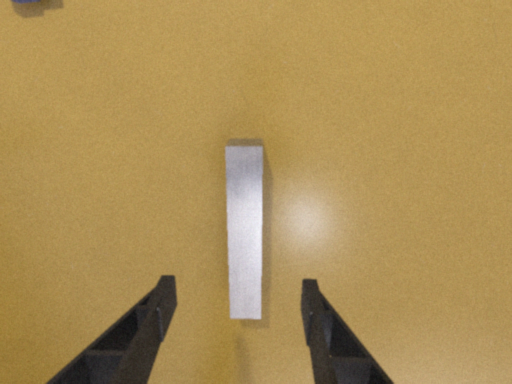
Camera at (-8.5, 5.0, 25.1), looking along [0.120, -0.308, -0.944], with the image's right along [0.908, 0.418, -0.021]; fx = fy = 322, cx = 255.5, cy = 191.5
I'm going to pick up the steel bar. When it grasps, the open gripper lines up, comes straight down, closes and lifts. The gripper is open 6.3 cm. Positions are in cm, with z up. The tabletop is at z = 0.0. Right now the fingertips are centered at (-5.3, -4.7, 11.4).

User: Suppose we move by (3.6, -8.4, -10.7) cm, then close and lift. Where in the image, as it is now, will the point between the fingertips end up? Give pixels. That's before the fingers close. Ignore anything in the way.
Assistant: (246, 303)

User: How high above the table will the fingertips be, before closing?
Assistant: 0.7 cm

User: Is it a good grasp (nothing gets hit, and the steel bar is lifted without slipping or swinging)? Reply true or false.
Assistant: false

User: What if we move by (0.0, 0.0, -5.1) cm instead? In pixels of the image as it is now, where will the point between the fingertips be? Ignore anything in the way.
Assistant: (244, 243)

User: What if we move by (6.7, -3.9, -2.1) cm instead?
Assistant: (313, 356)
